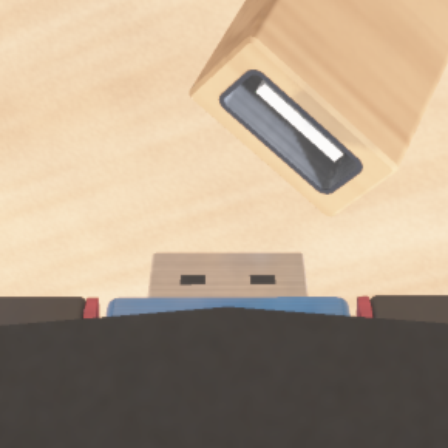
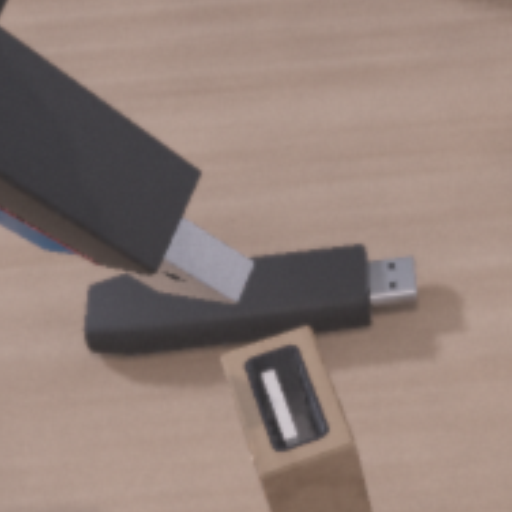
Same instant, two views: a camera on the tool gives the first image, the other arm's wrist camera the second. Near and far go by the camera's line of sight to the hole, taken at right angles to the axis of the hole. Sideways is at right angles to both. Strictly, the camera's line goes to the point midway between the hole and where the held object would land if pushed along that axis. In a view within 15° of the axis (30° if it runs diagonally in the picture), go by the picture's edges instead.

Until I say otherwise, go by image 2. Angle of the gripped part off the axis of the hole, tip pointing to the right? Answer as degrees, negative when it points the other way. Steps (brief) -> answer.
Tip at (206, 277)
10 mm back along its center line: (133, 232)
If it were straight, that would be at (184, 207)
The difference has a component of 57.3 px to the left
At about 11.03 px/mm, that's 57.3 / 11.03 = 5.2 mm
Its rear end leans asin(5.2 / 10) = 31° that way, so its tip points to the right
Answer: 31
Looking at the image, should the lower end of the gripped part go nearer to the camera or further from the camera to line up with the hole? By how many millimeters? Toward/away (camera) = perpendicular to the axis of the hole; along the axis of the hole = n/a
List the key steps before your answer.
Image 2: tip at (206, 277), hole at (285, 396)
Image 1: tip at (227, 277), hole at (290, 133)
Let g be the gap along the axis, d the offset away from image 2's camera, and s the offset to the right in image 2
s ≈ -4.2 mm
In image 2 it looks 13.3 mm out along the axis: 0.63 g + 0.78 d + 0.01 s = 13.3
In image 1 it looks 1.1 mm across the axis (right is positive): 0.94 d - 0.33 s = 1.1
Solving: g = 21.6 mm, d = -0.3 mm
Answer: 0.3 mm further
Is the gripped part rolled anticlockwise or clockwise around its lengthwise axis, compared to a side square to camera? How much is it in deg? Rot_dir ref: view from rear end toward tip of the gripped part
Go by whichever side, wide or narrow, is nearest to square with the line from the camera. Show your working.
Across its tip, its midline runs from (197, 298) to (215, 256)
Square to the camera, that would run from (194, 297) to (219, 258)
So it's rolled about 14° anticlockwise
Answer: 14° anticlockwise
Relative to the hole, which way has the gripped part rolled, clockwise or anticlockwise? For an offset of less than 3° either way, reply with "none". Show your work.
Across its tip, its midline runs from (197, 298) to (215, 256)
Matched to the hole, that would run from (190, 291) to (223, 263)
So it's rolled about 41° anticlockwise
Answer: Anticlockwise
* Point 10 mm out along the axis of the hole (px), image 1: (251, 206)
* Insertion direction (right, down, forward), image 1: [0.37, -0.74, 0.56]
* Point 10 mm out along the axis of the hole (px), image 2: (269, 338)
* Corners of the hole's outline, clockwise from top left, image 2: (247, 362), (293, 346), (326, 433), (278, 450)
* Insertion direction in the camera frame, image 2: [0.04, 0.69, 0.72]
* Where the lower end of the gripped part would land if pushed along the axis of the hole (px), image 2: (248, 411)
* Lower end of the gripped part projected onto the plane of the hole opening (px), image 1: (317, 109)
